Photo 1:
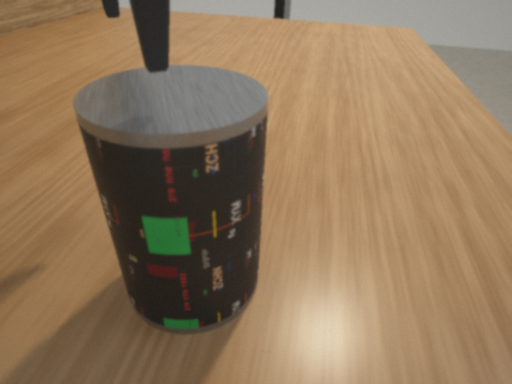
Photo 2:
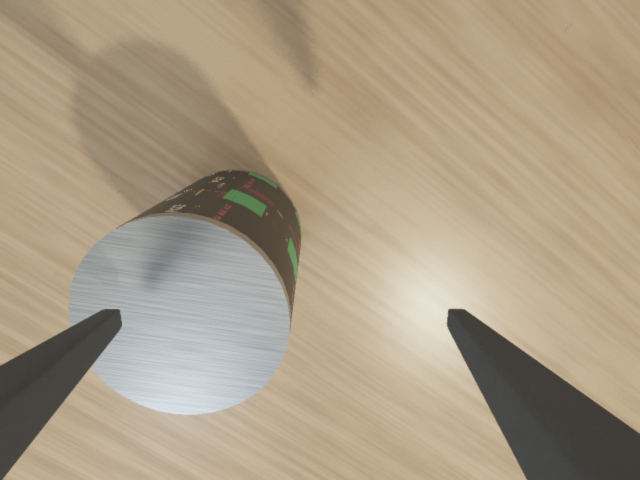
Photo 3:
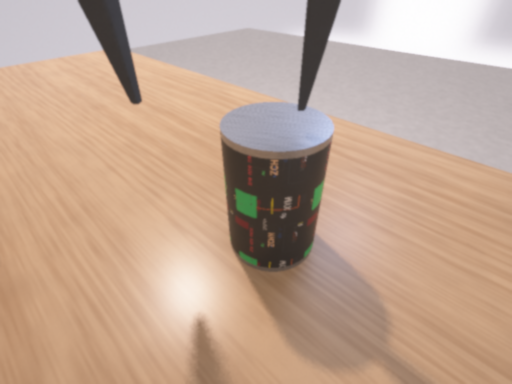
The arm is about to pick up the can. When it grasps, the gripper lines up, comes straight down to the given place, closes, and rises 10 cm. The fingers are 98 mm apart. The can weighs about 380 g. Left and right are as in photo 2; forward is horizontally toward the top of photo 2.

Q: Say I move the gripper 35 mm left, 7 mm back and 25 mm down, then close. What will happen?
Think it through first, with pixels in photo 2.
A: Open fingertips: [57, 303] and [329, 302]
Their height above the table: 99 mm
Way in: clear.
The fingers overlap it by 11 mm from their tips.
Width at the pads: 73 mm
Once gripped, the pads press on it head-on.
Weight: about 380 g
Center of mass: [217, 265], 2 mm horizontally from the middle of where it's gripped
The pads can hold that.
Answer: It's held firmly, and lifts cleanly.
